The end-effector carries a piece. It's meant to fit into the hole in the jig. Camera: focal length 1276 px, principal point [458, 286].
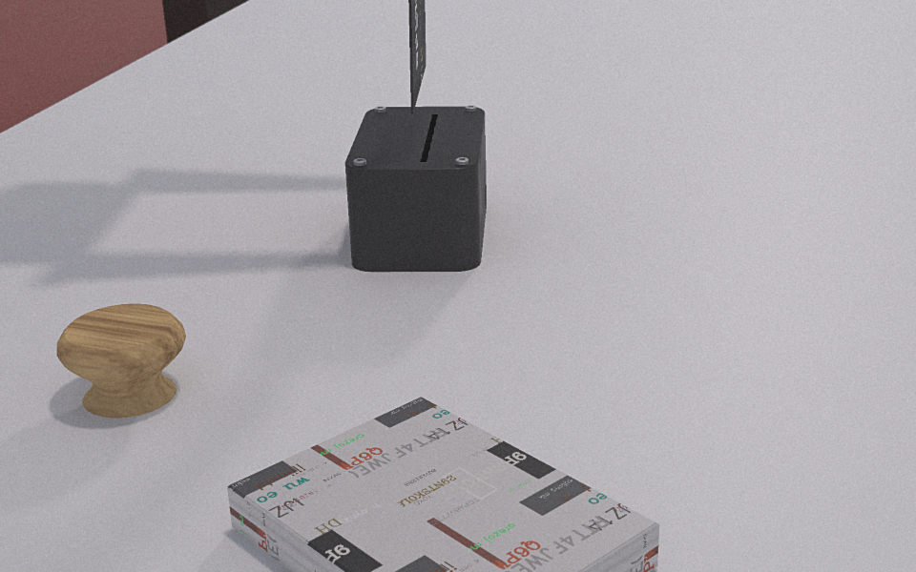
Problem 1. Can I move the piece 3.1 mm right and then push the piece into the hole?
No. Tilt the piece's tail end 2° away from the camera, pivoting on its tip. Then make that move, and guide it straight in.

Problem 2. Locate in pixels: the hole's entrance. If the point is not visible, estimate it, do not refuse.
[429, 136]

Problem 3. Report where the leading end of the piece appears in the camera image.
[418, 88]

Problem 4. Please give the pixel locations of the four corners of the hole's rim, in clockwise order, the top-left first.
[432, 114], [437, 114], [426, 161], [420, 161]

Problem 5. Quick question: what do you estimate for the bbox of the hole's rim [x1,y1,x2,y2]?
[420, 114, 437, 161]

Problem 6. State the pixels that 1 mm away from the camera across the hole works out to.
0.9

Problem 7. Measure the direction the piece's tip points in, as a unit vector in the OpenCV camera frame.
[0.00, 0.89, 0.45]

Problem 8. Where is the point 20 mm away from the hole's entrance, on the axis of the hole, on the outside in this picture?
[427, 82]

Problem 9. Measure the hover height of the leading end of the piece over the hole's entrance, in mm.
17.7 mm

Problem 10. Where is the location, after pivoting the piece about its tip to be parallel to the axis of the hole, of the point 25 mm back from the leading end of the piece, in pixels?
[416, 17]
